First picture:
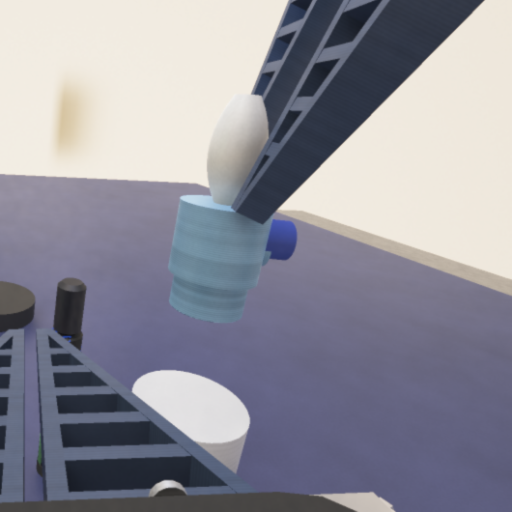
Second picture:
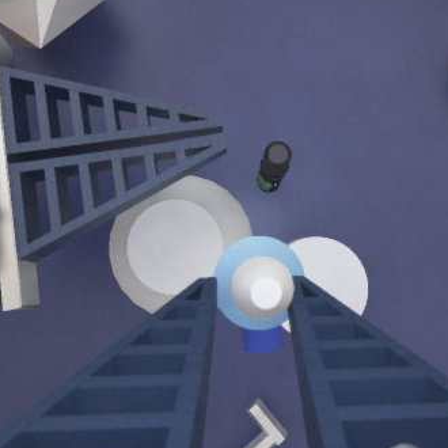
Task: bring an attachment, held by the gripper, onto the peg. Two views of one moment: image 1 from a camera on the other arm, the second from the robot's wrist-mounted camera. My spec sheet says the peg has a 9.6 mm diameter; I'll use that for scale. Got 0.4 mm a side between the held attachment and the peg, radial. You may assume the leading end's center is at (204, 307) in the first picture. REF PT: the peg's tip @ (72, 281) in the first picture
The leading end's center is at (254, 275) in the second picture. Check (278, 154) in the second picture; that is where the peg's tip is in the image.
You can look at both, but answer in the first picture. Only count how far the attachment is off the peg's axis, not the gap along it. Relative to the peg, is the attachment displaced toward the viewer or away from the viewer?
Toward the viewer
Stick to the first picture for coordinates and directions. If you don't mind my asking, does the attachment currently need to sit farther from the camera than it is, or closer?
farther
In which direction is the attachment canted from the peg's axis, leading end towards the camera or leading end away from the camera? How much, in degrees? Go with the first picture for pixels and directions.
2° towards
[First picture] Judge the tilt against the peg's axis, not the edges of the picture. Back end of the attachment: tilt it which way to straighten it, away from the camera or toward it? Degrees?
Toward the camera, 2°
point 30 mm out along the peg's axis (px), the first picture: (82, 191)
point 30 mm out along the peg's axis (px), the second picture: (284, 135)
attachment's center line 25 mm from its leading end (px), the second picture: (258, 280)
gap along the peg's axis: 0.5 mm
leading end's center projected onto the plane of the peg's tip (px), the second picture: (254, 274)
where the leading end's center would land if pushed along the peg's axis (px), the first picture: (204, 309)
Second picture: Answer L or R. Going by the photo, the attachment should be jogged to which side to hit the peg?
R
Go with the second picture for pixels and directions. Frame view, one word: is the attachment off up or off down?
down
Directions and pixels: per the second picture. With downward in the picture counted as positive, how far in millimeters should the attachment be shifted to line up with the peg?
-40.8 mm
